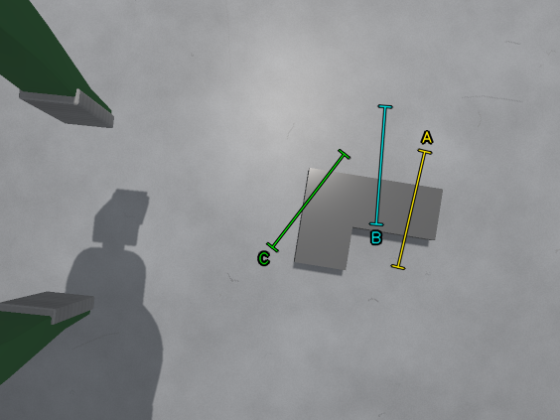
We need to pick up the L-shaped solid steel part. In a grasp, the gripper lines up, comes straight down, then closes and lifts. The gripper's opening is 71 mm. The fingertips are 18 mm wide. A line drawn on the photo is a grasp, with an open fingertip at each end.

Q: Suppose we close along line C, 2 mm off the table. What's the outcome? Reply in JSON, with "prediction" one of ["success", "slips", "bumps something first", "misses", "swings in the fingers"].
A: {"prediction": "slips"}
